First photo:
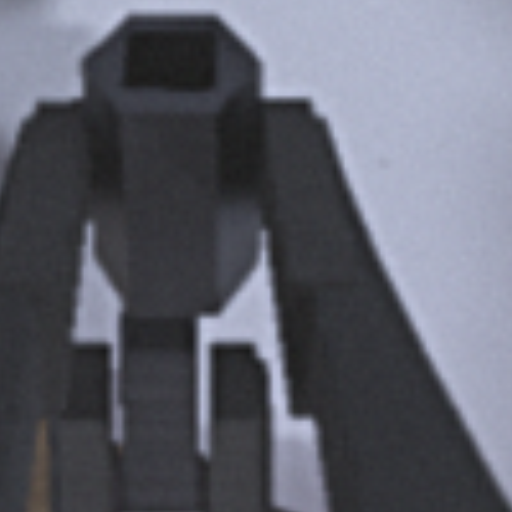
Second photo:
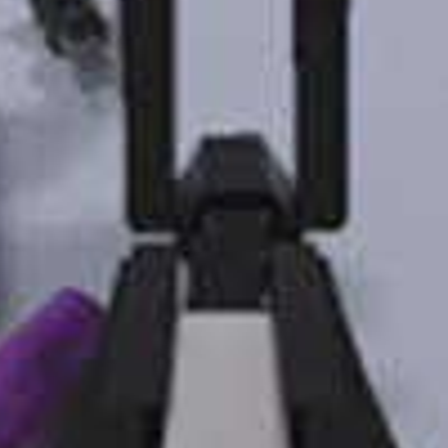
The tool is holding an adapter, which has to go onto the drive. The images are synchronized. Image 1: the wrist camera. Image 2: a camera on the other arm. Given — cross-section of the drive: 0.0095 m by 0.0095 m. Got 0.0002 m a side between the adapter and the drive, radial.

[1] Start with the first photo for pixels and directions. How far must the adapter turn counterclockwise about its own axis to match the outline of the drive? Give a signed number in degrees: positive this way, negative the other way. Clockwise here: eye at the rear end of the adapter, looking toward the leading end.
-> 2

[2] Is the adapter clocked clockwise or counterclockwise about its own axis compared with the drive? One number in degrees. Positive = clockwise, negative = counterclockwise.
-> 2

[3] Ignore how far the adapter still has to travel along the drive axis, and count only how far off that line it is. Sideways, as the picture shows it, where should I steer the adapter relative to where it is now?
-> Further left

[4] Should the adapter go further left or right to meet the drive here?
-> left
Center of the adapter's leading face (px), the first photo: [177, 262]
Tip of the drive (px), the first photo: [159, 324]
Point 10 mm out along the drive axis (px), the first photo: [158, 260]
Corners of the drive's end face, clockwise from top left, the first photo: [125, 297], [193, 297], [194, 351], [123, 352]
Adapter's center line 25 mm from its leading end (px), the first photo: [171, 87]
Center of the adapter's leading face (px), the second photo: [239, 245]
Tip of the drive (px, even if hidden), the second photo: [224, 267]
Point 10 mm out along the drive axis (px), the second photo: [224, 240]
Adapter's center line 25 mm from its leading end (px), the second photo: [234, 189]
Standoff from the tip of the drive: 9.3 mm
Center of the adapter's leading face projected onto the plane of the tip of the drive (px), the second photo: [240, 270]
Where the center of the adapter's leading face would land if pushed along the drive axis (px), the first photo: [177, 321]
